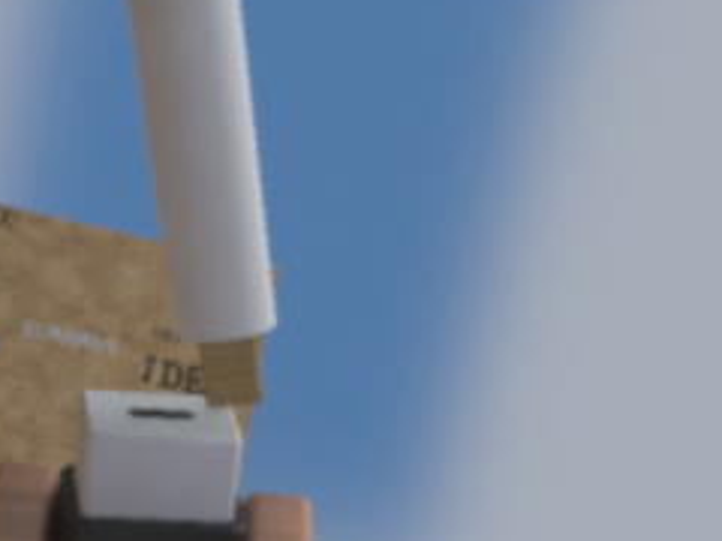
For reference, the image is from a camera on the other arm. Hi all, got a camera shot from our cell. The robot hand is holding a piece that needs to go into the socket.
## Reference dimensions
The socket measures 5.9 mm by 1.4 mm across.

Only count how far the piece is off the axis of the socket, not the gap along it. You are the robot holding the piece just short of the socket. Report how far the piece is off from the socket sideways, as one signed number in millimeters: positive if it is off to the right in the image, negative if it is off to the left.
+6.9 mm
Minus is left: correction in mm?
-6.9 mm
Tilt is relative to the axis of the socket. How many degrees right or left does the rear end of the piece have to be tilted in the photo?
13.8° right.
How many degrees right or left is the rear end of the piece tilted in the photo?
13.8° left.
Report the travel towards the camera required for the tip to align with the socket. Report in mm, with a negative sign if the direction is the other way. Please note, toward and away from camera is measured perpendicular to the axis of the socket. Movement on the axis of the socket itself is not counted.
1.1
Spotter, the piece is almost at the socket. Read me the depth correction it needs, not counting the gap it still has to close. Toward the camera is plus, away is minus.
+1.1 mm
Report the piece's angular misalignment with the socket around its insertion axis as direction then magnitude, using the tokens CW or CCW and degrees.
CW 9.1
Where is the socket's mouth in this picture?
(160, 413)
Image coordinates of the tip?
(235, 404)
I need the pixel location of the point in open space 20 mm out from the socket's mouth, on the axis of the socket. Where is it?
(181, 203)
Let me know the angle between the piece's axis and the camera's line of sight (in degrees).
68.6
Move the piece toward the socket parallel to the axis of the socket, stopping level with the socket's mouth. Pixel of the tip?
(233, 418)
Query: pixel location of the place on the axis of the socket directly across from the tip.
(162, 400)
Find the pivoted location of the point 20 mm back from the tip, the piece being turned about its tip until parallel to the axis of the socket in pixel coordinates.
(262, 194)
